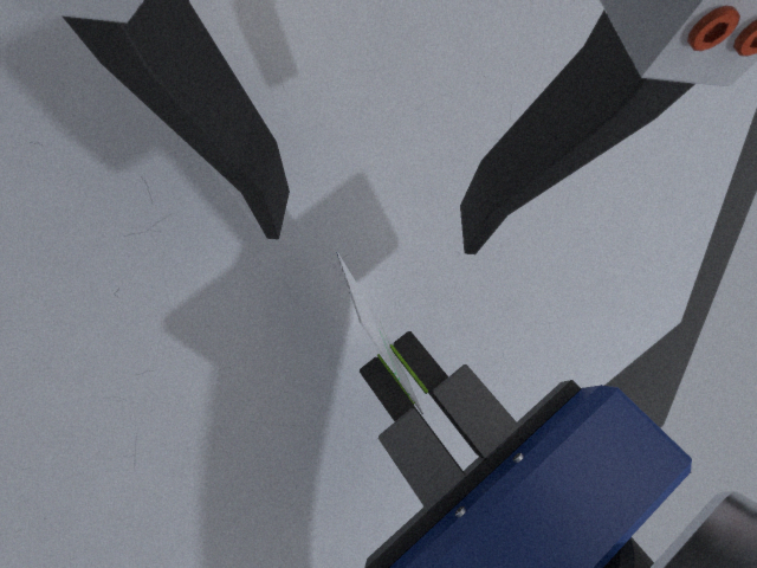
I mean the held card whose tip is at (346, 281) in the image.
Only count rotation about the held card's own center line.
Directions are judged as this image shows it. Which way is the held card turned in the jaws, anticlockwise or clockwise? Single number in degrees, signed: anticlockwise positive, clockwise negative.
-14
